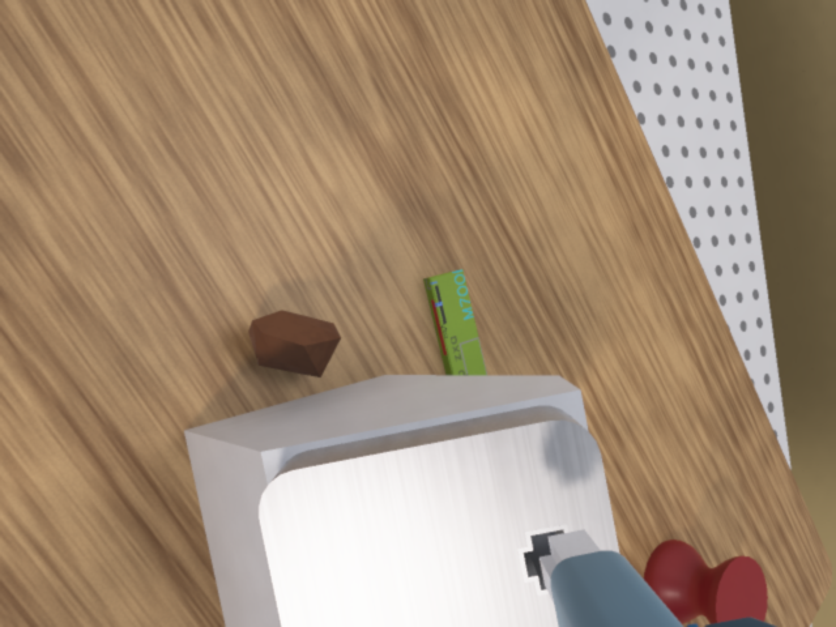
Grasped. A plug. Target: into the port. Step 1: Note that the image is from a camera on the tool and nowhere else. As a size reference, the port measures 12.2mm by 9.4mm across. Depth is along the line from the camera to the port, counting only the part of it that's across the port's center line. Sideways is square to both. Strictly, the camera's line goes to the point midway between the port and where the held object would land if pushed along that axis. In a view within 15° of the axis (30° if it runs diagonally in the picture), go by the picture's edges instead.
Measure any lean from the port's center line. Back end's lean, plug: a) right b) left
a
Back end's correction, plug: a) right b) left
b
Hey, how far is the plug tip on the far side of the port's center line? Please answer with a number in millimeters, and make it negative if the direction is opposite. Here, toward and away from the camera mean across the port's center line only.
-9
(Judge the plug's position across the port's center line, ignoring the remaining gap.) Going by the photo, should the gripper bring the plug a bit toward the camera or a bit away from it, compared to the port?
A bit away from the camera, 9 mm.
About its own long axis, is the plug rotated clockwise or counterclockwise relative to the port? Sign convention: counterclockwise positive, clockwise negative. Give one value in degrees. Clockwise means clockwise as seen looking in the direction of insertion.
0.0
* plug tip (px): (572, 564)
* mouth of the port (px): (552, 559)
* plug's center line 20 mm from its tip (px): (604, 615)
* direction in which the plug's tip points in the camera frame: [-0.01, -0.01, 1.00]
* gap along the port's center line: 24 mm
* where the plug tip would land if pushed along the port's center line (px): (546, 517)
